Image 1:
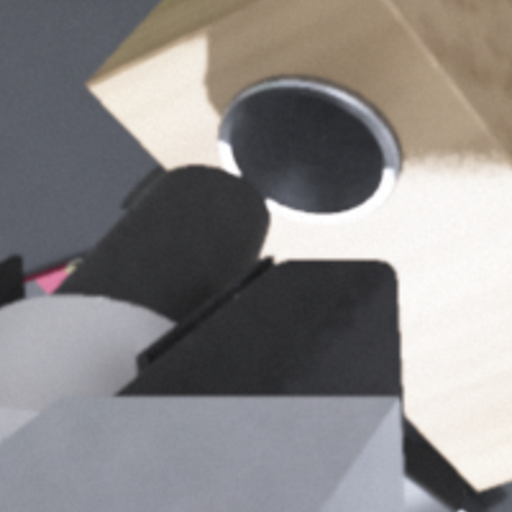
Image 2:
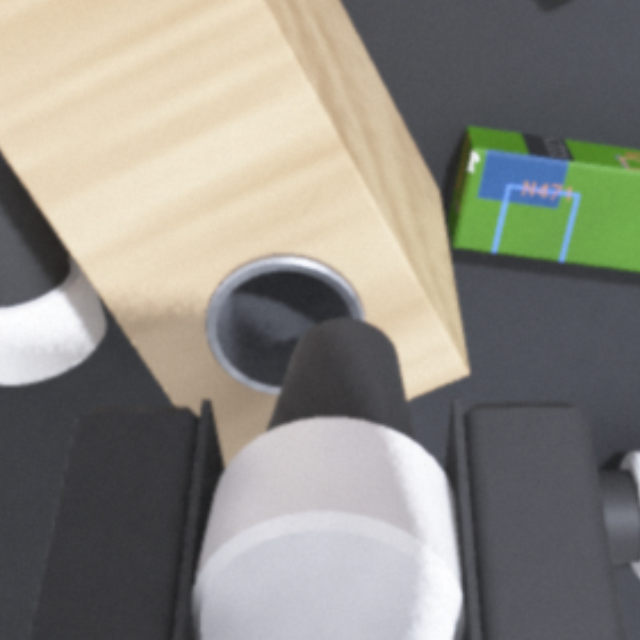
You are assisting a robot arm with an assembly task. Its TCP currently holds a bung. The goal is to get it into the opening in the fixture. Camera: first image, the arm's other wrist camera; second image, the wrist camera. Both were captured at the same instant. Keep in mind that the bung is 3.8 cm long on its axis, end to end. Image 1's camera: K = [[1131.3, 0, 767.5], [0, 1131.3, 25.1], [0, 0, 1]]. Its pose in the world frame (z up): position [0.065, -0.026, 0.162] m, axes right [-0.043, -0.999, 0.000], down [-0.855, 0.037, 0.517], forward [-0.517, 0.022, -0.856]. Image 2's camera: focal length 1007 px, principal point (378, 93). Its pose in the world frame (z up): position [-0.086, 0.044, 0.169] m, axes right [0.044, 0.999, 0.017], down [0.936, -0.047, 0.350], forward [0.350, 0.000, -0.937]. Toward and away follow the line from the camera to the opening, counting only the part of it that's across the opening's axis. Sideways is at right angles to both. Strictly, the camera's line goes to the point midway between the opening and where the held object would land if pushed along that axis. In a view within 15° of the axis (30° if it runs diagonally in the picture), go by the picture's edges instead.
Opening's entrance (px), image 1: (307, 157)
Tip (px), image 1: (210, 210)
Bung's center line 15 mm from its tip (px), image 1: (150, 311)
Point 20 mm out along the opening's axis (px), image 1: (238, 280)
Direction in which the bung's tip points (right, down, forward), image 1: [-0.03, -0.52, 0.86]
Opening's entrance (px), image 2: (285, 330)
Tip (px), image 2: (345, 363)
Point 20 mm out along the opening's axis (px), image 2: (272, 434)
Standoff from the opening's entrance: 8.4 mm
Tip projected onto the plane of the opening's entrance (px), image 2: (346, 324)
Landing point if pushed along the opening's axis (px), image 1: (241, 162)
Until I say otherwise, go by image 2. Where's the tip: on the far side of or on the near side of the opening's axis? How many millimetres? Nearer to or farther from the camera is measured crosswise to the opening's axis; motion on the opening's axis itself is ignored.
1.5 mm to the near side
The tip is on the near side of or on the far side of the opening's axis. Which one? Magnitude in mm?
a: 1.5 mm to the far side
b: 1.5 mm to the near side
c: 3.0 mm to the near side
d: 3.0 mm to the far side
b
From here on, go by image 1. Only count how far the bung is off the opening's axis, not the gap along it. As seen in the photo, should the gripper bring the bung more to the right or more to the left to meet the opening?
It should bring it more to the right.
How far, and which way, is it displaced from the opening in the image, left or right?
6.0 mm left
